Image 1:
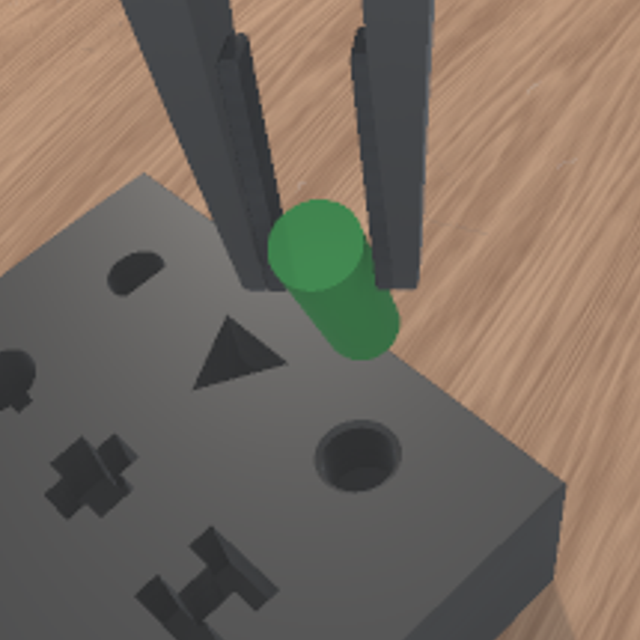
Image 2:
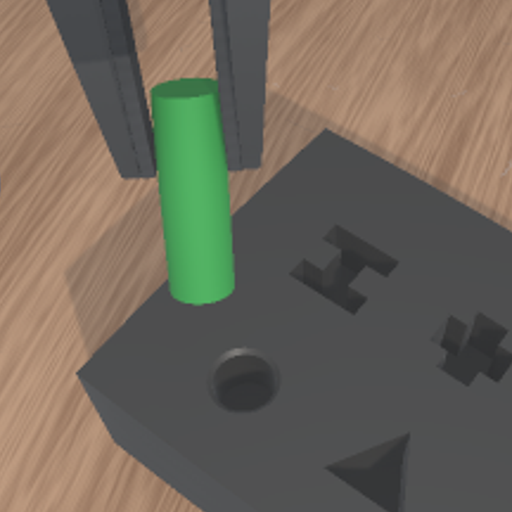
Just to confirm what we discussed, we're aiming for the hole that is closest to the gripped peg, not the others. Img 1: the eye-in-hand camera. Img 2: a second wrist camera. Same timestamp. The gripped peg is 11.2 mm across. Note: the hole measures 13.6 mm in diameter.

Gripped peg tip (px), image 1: [362, 323]
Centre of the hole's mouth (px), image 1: [357, 455]
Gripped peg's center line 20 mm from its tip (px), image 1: [338, 284]
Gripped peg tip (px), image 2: [202, 286]
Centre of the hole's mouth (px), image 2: [243, 380]
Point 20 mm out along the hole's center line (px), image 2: [235, 331]
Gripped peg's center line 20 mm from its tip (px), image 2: [193, 179]
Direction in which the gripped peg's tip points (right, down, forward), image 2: [-0.02, 0.78, 0.63]
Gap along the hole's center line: 36 mm
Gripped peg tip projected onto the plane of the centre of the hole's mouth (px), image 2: [222, 382]
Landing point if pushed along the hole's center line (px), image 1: [382, 455]

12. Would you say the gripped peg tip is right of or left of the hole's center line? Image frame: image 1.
Right

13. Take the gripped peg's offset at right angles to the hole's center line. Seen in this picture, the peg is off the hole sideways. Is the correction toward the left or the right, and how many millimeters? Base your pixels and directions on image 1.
Toward the left, 4 mm

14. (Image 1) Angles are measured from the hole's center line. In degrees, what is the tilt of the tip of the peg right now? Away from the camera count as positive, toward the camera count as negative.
+24°

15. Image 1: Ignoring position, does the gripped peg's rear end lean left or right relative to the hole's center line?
Left

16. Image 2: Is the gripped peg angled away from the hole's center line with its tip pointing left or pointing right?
Left
